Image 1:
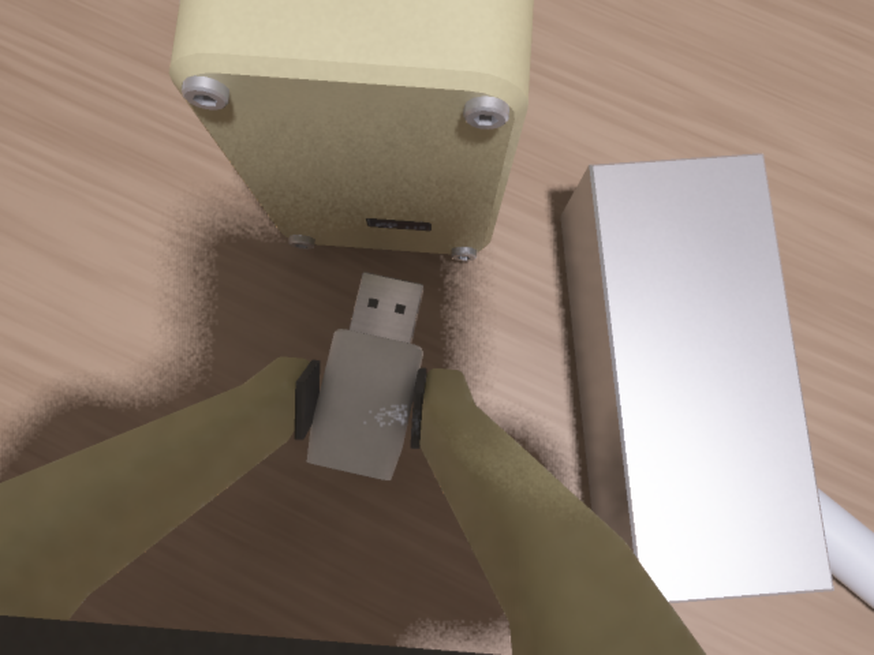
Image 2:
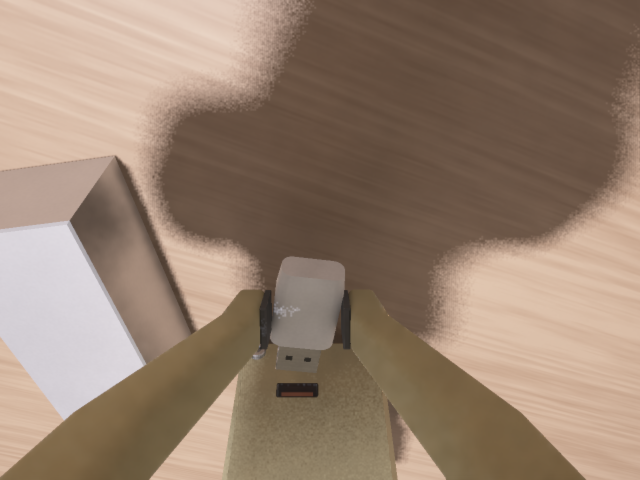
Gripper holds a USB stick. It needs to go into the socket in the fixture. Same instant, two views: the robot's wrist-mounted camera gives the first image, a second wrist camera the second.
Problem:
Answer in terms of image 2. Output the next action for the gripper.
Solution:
Tilt the USB stick's rear end 8 degrees to the left, pivoting on its tip. Then slide it straight in.
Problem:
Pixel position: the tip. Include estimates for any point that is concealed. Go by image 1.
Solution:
(394, 280)
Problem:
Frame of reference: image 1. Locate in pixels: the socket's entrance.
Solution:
(398, 224)
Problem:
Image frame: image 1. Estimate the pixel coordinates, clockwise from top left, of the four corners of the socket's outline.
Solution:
(366, 218), (429, 223), (429, 230), (369, 226)
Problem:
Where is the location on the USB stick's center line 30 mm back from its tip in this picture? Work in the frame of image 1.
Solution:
(358, 431)
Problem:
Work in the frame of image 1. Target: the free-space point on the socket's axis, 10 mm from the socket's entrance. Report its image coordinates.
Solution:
(394, 273)
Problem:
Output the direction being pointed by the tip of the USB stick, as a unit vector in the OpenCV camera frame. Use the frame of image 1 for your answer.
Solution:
[0.21, -0.96, 0.16]
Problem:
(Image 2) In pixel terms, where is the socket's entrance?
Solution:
(297, 390)
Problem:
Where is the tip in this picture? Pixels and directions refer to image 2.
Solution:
(296, 365)
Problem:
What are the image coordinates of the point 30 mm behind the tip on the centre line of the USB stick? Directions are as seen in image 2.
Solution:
(309, 290)
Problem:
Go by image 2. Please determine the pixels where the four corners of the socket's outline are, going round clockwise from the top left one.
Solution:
(277, 383), (317, 383), (317, 396), (276, 396)
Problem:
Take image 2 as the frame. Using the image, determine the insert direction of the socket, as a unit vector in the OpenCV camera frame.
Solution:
[0.00, 0.80, 0.60]
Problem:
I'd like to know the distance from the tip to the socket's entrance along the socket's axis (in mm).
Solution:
11.4 mm
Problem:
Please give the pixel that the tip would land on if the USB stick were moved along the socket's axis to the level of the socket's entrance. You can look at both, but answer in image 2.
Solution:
(297, 389)
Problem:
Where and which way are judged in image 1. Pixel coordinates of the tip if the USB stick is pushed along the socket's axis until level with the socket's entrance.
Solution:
(398, 224)
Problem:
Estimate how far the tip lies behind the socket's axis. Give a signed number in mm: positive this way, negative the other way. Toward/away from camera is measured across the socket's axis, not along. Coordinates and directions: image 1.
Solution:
0.1
